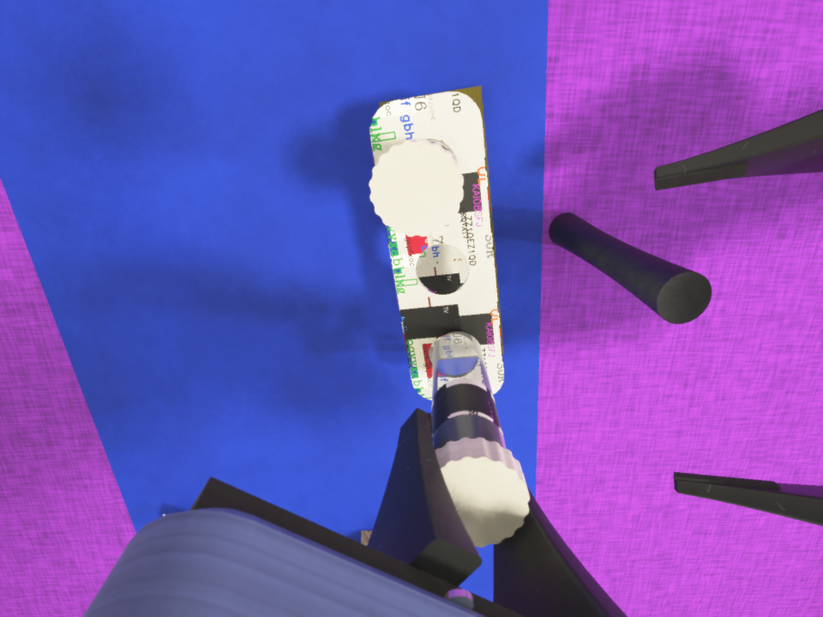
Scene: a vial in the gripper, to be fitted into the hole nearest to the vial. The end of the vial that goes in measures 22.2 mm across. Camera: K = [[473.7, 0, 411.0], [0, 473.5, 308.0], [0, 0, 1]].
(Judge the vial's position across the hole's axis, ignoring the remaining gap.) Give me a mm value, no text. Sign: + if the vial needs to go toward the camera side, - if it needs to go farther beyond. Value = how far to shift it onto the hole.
-3.7
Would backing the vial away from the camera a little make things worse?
No
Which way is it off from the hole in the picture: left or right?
Right
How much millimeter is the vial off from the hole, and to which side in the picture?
1.7 mm to the right
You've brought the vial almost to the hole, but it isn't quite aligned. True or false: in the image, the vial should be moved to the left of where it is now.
True
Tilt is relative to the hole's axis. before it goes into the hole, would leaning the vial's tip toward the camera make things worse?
no
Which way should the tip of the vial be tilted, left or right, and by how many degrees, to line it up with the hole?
Right, 3 degrees
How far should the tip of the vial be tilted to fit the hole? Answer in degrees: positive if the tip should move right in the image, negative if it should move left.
+3°
